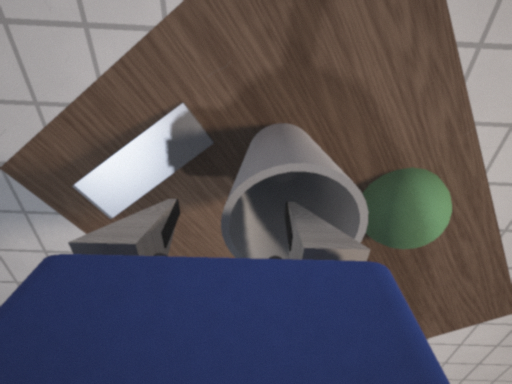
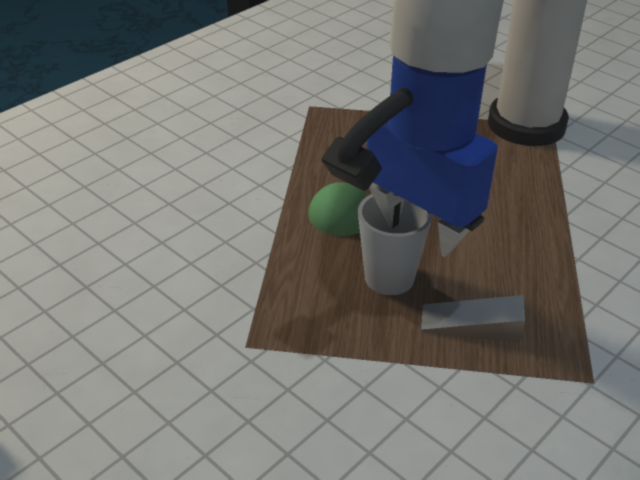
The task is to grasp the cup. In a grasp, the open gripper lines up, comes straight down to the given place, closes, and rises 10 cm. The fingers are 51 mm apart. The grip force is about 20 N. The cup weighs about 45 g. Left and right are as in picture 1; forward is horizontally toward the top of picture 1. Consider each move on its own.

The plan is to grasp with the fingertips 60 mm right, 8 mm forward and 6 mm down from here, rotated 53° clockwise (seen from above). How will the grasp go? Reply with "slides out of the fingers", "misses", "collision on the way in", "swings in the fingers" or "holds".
collision on the way in

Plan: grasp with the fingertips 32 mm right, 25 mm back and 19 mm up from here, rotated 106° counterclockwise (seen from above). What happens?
The fingers miss it, and close on air.

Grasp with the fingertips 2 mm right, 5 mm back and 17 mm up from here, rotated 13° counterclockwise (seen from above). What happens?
The fingers miss it, and close on air.
